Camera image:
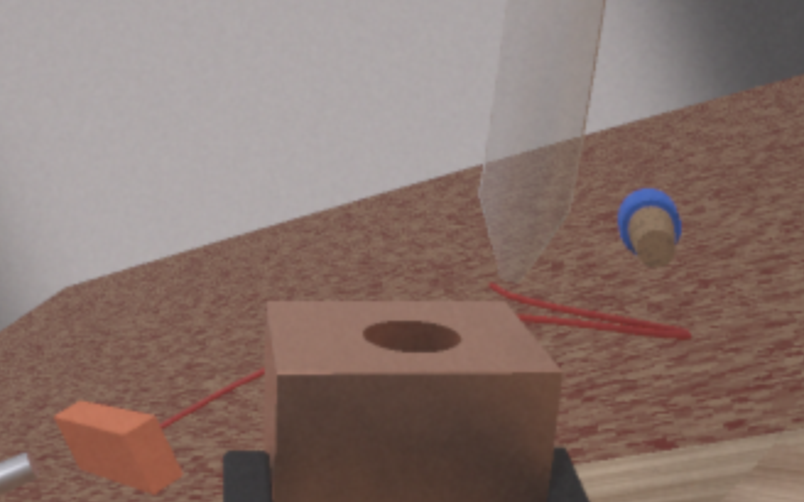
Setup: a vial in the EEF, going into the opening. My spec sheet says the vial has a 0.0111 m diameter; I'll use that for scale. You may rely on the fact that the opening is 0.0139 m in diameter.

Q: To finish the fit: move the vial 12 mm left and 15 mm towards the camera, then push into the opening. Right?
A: Not yet. That move goes the wrong way. Swing the vial's rear end 5 deg left and 8 deg away from the camera, pivoting on its leading end. Shift the vial 12 mm left and 15 mm away from the camera. Then guide it straight in.

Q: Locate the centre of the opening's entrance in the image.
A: (412, 335)

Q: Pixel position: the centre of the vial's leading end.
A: (511, 277)

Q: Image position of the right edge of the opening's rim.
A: (461, 339)

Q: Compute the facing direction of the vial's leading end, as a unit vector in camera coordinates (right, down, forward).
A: [-0.05, 0.89, 0.45]
